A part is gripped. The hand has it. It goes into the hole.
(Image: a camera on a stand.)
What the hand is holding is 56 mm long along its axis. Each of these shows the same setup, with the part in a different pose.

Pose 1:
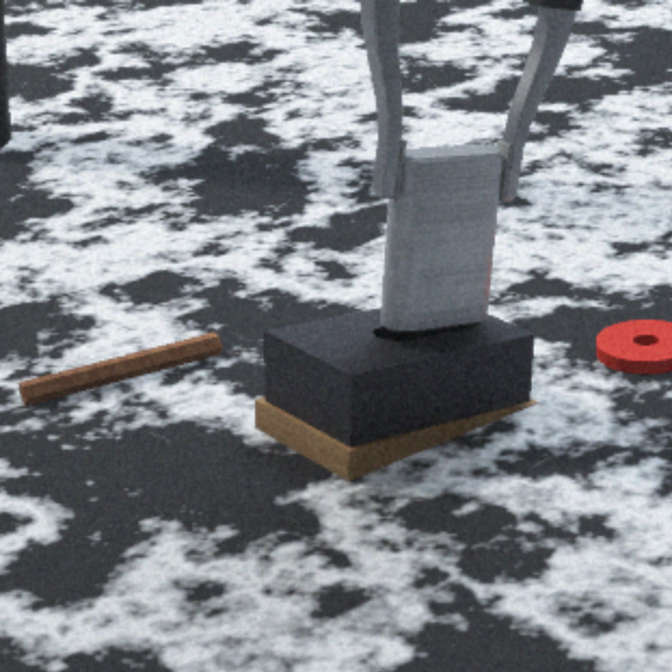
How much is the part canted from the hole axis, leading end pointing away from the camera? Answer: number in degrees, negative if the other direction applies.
-1
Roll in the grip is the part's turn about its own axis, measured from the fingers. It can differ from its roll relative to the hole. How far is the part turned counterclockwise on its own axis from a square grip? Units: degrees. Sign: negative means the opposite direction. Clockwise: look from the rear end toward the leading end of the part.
0
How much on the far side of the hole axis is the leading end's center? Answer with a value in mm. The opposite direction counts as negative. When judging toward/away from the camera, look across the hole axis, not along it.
-4
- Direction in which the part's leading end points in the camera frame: [-0.11, 0.88, 0.46]

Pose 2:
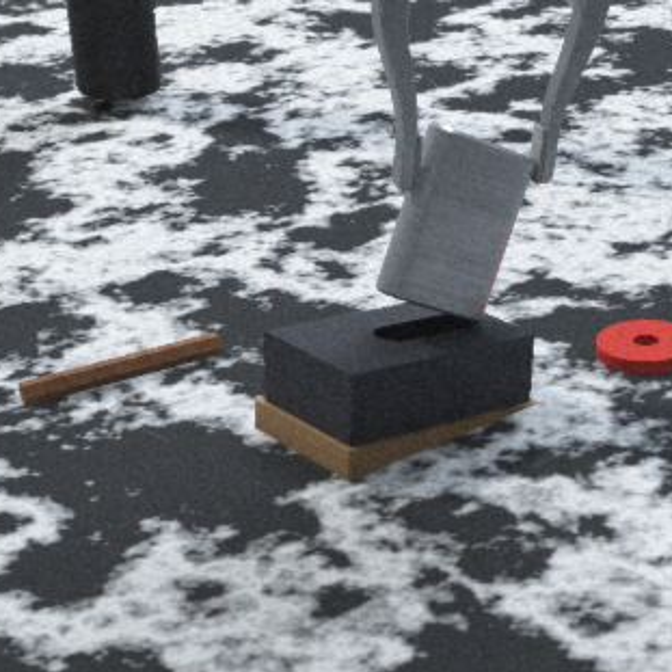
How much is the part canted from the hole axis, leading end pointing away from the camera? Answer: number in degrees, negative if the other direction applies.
-13
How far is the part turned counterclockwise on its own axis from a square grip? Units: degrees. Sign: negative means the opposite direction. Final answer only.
1
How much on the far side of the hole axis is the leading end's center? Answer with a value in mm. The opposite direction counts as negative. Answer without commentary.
0
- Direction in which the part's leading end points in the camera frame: [-0.34, 0.91, 0.23]

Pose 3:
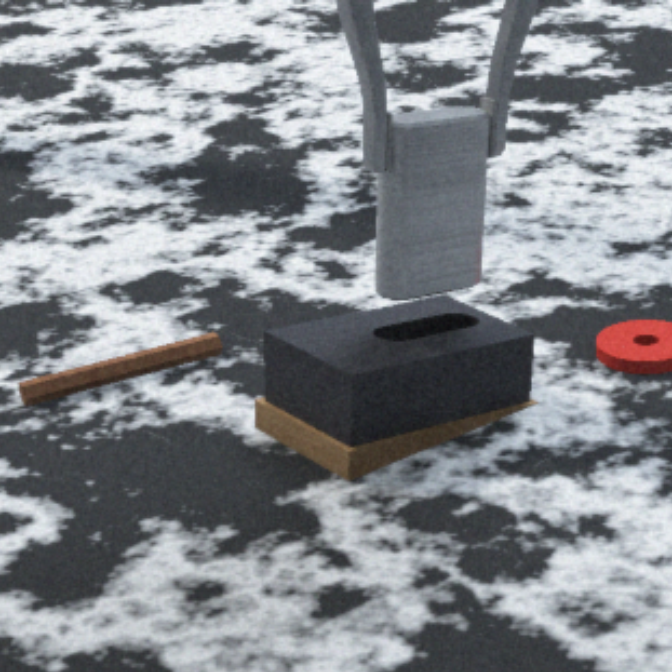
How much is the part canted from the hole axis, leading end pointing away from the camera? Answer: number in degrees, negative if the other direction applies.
0
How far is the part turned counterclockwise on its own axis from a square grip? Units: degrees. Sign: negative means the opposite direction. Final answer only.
0
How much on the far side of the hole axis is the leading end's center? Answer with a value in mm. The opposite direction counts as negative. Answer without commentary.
0
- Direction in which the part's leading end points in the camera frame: [-0.07, 0.88, 0.48]

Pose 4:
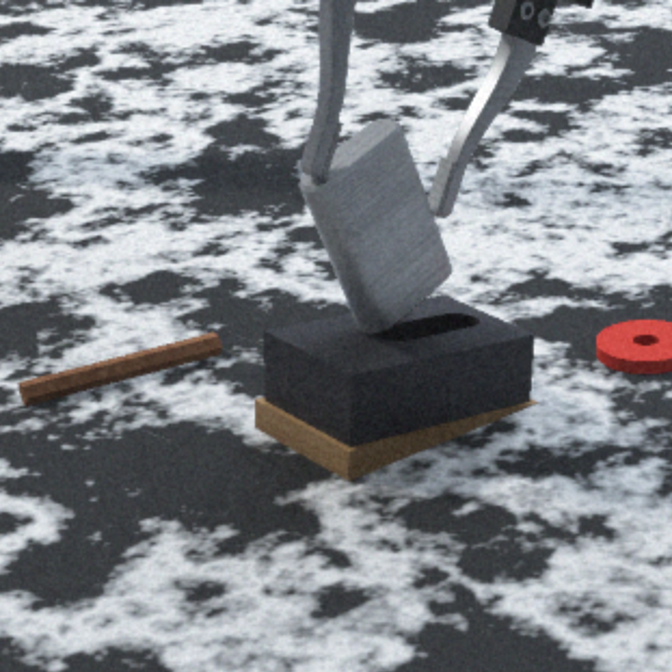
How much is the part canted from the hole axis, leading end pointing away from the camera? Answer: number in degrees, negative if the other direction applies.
16
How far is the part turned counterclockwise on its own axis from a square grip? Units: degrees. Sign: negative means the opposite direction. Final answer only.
4
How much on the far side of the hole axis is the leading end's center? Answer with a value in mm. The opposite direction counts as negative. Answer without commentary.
2
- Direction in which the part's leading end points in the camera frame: [0.26, 0.68, 0.69]

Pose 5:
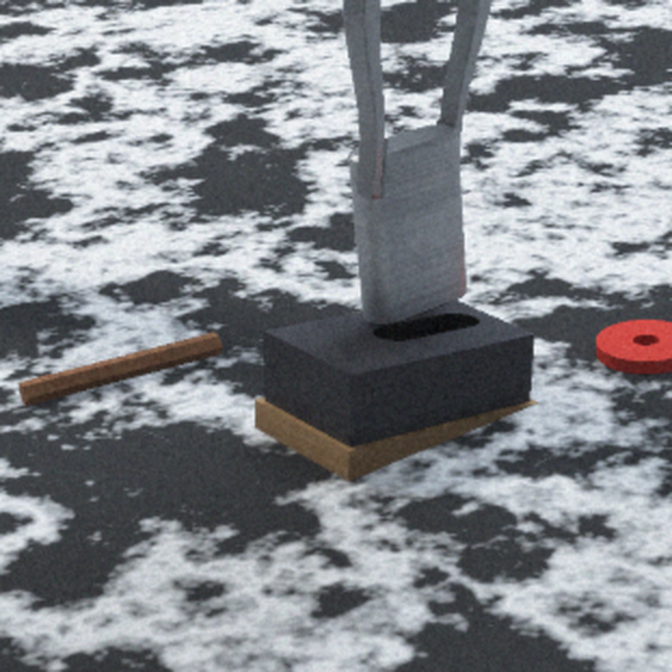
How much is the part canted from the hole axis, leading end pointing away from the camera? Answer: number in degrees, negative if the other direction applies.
6
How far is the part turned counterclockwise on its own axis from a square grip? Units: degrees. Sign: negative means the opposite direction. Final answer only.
-20
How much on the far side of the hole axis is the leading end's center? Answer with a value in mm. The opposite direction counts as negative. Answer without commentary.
5
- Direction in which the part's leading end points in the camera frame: [0.03, 0.82, 0.56]

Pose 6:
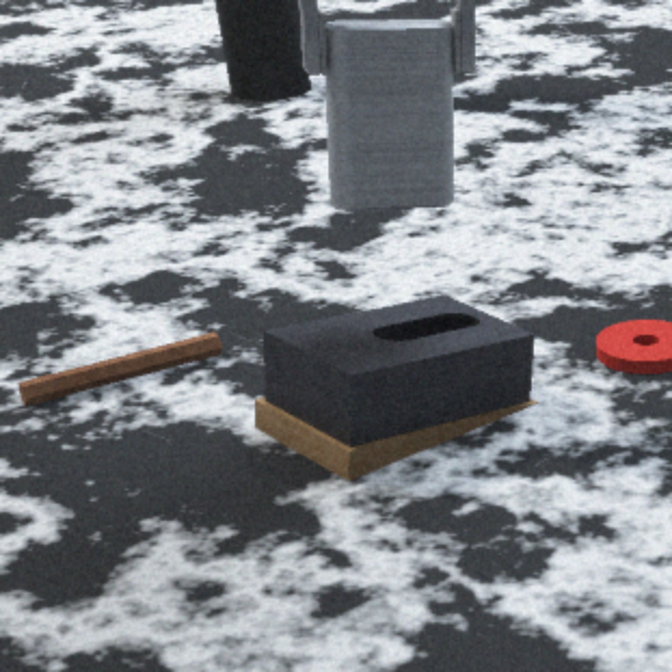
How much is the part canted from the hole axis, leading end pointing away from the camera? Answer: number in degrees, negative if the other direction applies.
-4
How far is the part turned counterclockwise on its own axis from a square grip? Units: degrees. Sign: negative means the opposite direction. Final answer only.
0
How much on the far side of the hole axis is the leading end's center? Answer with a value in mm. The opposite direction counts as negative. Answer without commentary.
2
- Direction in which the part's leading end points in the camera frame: [-0.01, 0.91, 0.42]

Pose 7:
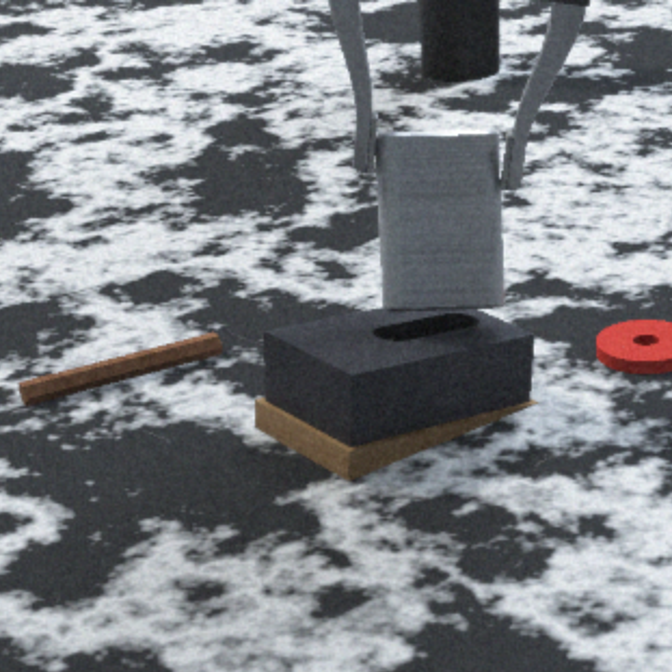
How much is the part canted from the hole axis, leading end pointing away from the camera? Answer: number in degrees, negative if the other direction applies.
-16
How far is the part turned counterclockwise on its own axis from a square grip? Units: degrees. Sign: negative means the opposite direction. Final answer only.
4
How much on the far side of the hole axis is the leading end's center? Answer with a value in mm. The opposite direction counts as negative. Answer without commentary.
-2
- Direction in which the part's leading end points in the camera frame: [0.03, 0.97, 0.22]

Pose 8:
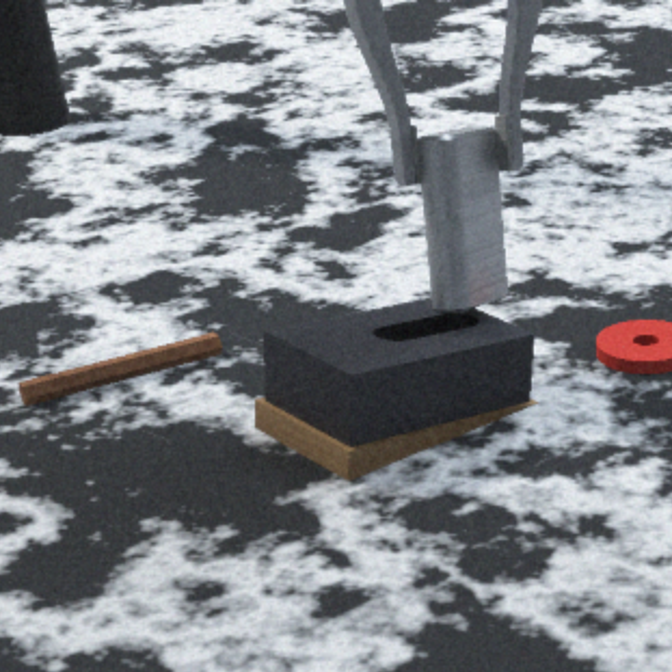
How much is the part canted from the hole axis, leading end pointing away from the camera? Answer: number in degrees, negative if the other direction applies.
-9
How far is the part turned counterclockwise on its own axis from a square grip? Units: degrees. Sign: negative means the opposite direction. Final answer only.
30
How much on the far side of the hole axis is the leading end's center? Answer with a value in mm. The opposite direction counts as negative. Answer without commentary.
15
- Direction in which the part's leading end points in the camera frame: [0.07, 0.94, 0.33]
